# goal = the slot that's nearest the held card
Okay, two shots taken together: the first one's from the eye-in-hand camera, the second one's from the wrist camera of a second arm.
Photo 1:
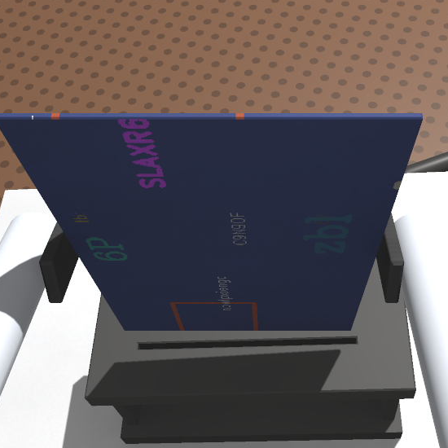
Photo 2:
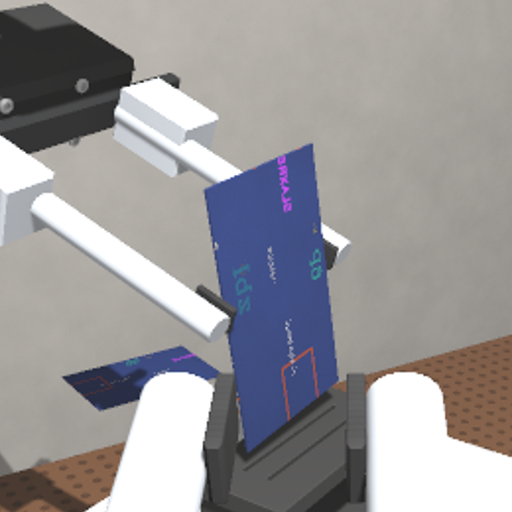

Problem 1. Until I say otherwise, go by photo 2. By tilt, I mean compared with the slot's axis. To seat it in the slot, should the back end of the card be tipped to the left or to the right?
right

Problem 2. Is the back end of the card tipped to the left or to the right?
left

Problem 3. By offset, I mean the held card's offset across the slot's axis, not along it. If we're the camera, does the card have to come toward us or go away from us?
toward us

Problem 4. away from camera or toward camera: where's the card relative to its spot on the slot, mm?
away from camera, 1 mm

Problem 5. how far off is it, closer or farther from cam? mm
farther, 1 mm

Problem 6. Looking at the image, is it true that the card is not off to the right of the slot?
No

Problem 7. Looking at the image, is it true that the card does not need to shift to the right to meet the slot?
Yes
